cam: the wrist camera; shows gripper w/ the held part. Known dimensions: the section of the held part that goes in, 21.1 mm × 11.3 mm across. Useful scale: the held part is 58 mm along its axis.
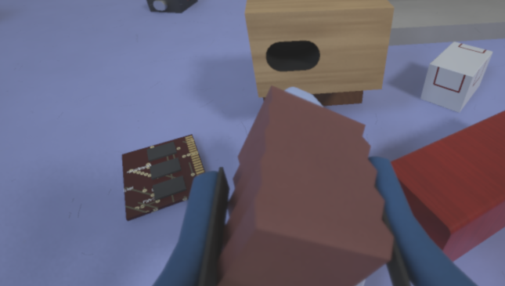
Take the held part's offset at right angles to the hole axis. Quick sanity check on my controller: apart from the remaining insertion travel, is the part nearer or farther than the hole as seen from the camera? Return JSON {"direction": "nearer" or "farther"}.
{"direction": "nearer"}

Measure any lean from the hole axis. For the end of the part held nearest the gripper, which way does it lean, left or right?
left

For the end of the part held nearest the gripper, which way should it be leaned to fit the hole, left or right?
right

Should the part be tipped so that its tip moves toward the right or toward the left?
Its tip should move toward the left.

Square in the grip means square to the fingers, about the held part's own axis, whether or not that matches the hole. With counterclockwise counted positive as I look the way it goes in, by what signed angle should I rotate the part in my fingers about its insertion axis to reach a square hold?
28°

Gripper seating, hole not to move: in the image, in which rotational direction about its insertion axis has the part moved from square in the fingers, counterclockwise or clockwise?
Clockwise

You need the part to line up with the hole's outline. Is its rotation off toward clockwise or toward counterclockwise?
It's off toward clockwise.

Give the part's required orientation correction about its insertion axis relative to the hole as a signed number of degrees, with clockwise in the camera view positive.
-28°
